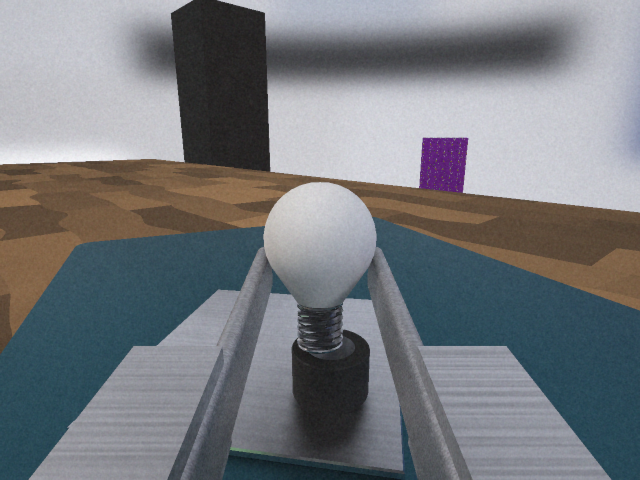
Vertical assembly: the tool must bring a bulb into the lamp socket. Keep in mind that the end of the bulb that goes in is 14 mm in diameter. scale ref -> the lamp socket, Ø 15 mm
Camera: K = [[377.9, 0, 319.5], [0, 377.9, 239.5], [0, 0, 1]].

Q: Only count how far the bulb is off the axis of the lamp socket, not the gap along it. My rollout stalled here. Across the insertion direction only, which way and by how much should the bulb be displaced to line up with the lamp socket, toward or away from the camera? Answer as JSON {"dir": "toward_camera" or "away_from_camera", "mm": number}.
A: {"dir": "away_from_camera", "mm": 1.9}
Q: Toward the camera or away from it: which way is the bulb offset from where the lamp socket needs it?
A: Toward
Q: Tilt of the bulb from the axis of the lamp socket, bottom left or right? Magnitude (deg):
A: 0 deg
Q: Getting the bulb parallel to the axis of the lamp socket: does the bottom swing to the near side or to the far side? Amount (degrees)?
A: 5 deg to the far side
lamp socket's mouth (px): (330, 346)
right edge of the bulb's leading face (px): (342, 344)
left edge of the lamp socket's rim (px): (306, 346)
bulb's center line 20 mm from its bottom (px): (320, 280)
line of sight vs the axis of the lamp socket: 59 deg
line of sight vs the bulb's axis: 65 deg
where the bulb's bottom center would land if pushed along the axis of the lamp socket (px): (320, 349)
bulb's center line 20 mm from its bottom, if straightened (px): (320, 282)
